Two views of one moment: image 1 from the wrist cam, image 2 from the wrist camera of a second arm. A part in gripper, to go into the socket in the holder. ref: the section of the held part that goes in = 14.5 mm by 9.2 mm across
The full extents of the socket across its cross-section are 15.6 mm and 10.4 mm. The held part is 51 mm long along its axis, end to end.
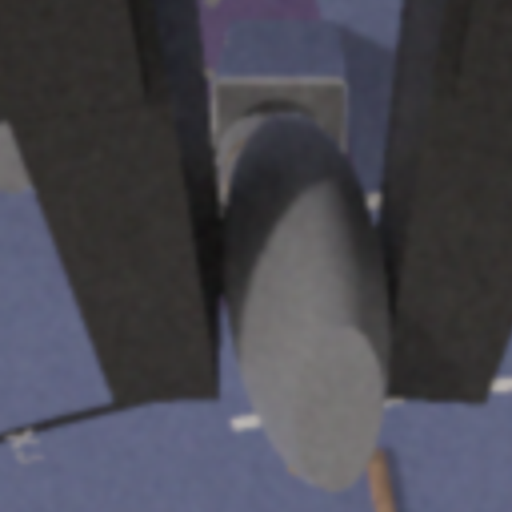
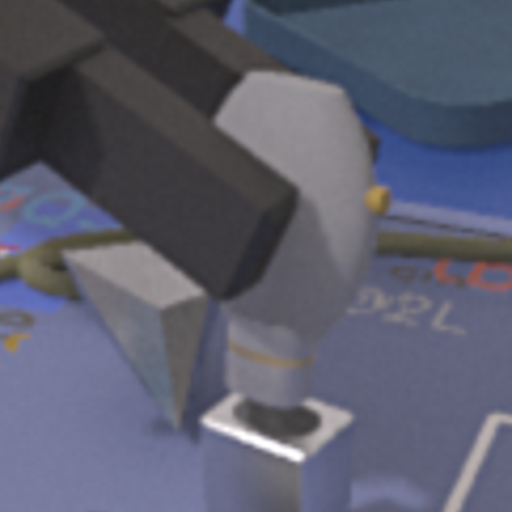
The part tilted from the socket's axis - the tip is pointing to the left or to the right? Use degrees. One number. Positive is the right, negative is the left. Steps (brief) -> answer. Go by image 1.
Tip at x=260, y=168
50 mm back along its center line: x=336, y=405
If it were straight, that would be at x=240, y=404
The difference has a component of 95.8 px to the right
At about 13.32 px/mm, that's 95.8 / 13.32 = 7.2 mm
Its back end leans asin(7.2 / 50) = 8° that way, so its tip points to the left
Answer: -8
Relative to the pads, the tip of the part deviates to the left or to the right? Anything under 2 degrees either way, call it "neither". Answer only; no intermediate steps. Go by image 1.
Left
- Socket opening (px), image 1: x=279, y=156
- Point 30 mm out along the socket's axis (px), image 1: x=274, y=261
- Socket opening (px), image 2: x=277, y=416
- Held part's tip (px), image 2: x=267, y=391
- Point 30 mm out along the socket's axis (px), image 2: x=277, y=252
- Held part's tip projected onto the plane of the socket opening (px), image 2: x=267, y=420
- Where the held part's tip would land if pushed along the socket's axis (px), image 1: x=262, y=152
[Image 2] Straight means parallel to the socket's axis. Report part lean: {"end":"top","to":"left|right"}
{"end":"top","to":"right"}
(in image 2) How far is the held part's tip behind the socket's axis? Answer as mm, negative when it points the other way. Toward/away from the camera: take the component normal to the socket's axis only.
-1.3
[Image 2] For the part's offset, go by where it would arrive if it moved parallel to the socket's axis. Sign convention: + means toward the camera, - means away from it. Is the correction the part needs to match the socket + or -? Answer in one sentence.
The correction is -.
